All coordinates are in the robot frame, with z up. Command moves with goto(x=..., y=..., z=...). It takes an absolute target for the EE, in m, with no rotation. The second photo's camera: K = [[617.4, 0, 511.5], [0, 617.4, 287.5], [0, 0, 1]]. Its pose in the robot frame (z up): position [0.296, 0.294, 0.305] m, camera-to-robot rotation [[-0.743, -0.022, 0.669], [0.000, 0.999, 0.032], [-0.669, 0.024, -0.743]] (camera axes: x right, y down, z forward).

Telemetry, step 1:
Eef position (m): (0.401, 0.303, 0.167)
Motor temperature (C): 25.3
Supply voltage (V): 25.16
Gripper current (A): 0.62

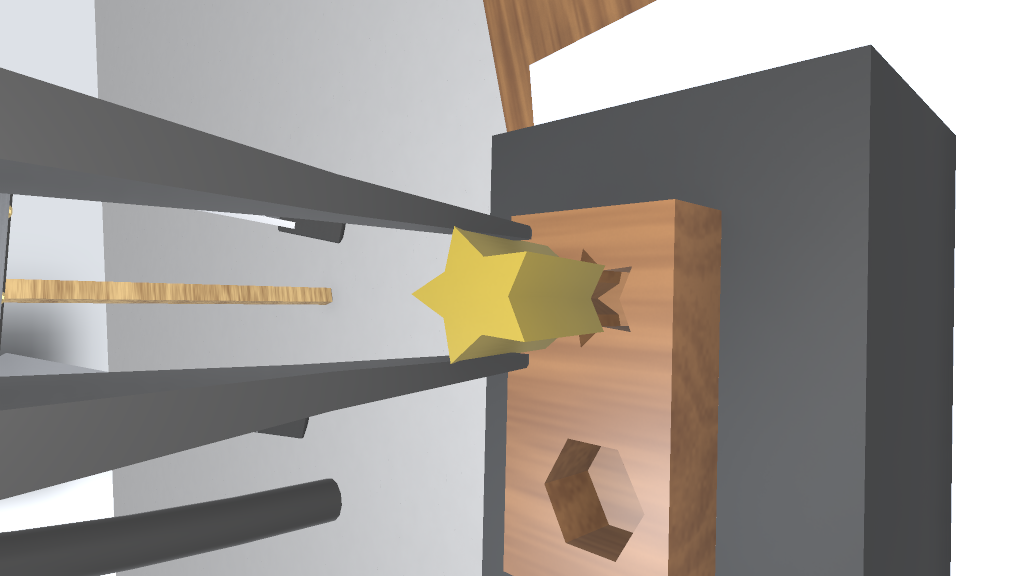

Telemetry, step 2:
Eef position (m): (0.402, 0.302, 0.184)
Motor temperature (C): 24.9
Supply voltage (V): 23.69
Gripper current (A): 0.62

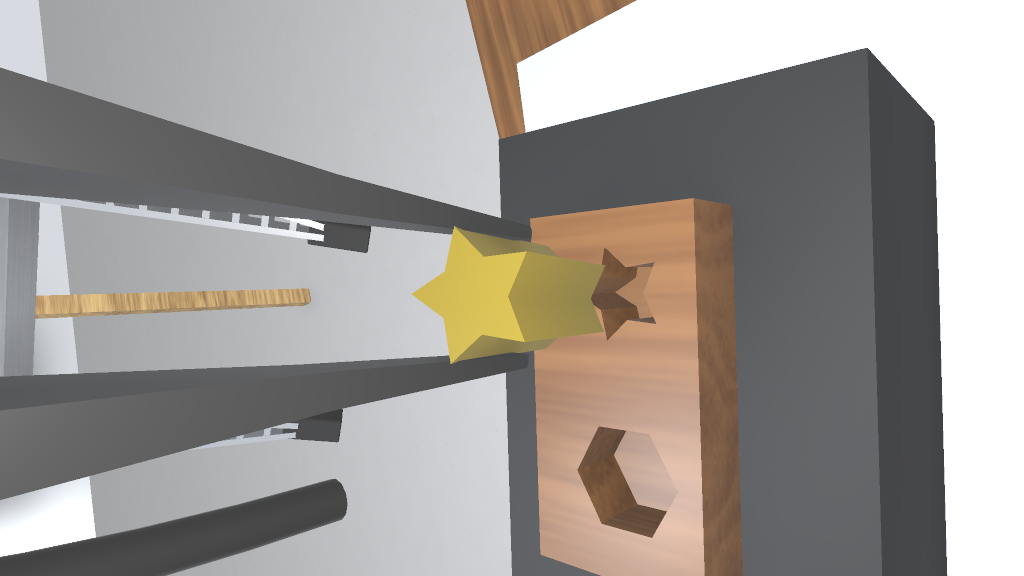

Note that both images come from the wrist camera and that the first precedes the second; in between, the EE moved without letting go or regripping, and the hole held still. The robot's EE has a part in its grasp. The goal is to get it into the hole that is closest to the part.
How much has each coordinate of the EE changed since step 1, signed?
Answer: (0.001, -0.001, 0.017)

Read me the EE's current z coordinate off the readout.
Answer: 0.184
